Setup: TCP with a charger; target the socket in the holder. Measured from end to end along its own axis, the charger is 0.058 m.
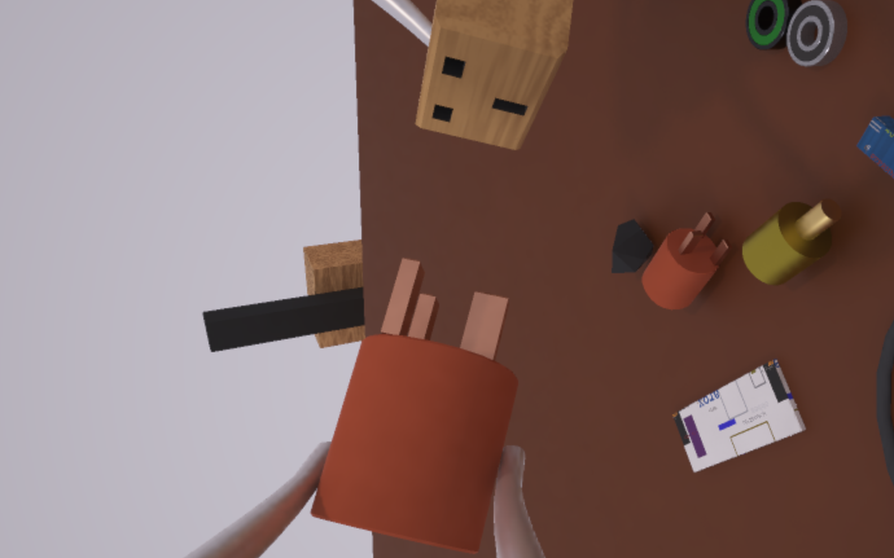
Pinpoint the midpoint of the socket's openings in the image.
(482, 100)

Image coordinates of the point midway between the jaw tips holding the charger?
(421, 450)

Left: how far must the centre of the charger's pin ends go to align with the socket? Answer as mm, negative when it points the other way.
1.5

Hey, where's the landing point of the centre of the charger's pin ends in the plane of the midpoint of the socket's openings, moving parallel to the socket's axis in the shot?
(492, 77)

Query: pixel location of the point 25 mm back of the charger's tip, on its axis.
(434, 390)

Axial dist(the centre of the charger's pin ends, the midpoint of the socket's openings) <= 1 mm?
No

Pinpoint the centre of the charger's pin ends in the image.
(461, 289)

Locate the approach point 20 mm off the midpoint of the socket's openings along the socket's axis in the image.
(473, 167)

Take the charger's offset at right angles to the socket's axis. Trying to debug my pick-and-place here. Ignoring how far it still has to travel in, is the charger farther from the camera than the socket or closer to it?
Closer

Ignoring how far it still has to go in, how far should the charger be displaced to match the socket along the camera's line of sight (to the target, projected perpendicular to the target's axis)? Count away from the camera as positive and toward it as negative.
+11.0 mm

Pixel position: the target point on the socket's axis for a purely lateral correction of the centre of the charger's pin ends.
(453, 302)

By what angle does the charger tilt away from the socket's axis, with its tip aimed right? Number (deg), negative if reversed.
7

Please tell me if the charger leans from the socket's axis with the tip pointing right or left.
Right

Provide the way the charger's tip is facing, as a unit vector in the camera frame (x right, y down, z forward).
[0.22, -0.94, 0.25]

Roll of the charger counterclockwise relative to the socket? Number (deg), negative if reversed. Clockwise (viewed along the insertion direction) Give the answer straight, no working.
16

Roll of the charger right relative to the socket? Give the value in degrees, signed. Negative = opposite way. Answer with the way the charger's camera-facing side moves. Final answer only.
-16
